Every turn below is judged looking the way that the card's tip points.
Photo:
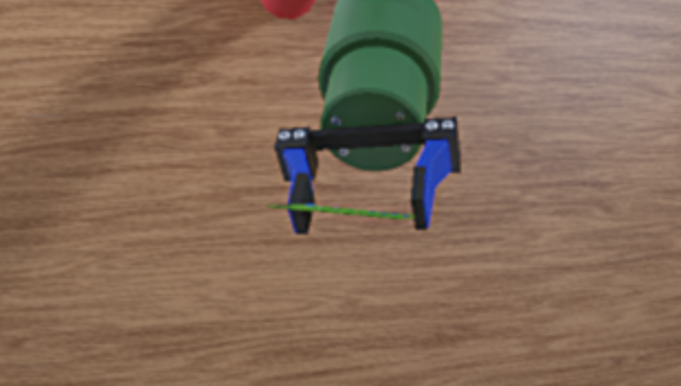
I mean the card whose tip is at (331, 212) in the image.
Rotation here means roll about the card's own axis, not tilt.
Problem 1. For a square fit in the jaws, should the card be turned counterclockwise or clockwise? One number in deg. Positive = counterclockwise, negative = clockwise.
-8
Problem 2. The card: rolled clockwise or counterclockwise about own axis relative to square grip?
counterclockwise
